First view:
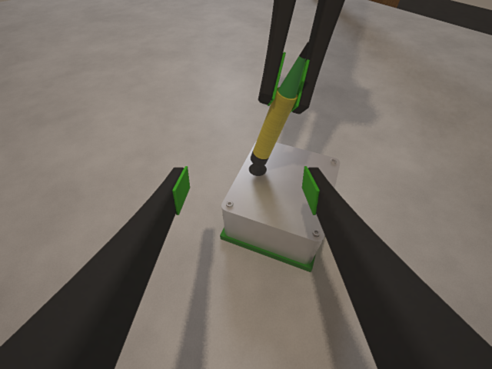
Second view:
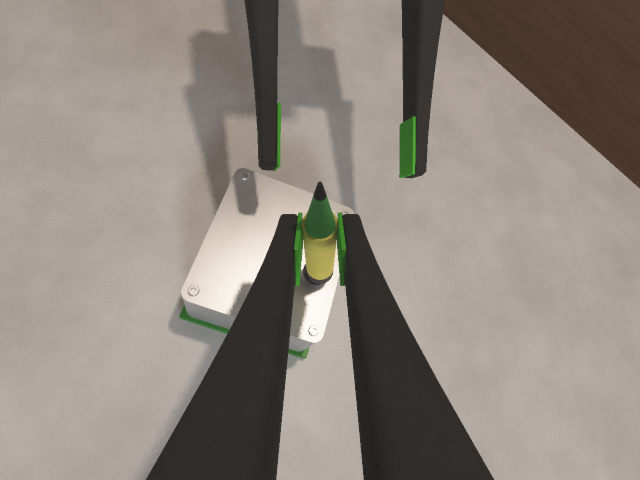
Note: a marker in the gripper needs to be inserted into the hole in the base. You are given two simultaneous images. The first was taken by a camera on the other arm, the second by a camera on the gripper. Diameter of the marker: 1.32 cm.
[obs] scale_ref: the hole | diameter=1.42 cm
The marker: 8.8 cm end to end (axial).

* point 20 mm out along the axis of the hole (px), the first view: [258, 150]
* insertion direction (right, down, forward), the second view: [-0.25, 0.38, 0.89]
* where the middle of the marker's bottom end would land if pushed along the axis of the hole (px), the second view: [316, 276]
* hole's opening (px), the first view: [257, 169]
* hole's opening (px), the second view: [316, 271]
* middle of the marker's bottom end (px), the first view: [258, 160]
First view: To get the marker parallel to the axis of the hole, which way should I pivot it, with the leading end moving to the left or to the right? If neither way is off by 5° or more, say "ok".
right
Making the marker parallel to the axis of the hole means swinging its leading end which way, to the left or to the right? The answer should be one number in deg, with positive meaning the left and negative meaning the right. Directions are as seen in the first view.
-14
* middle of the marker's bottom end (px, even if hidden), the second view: [319, 271]
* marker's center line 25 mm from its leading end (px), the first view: [268, 136]
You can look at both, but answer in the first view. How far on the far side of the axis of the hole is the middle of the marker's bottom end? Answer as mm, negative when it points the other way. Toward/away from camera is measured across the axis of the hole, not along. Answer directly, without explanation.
2.3
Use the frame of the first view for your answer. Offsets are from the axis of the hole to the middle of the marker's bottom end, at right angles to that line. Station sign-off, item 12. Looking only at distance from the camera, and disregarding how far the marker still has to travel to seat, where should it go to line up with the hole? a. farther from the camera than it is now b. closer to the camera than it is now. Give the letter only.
b
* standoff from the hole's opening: 7.1 mm
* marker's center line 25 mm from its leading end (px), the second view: [319, 255]
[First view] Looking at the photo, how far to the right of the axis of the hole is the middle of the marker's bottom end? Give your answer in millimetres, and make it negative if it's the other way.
-0.1
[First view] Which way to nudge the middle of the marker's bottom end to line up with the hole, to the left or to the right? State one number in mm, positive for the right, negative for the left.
0.1
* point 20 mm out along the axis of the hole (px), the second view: [326, 258]
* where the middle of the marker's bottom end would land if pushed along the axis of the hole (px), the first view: [257, 167]
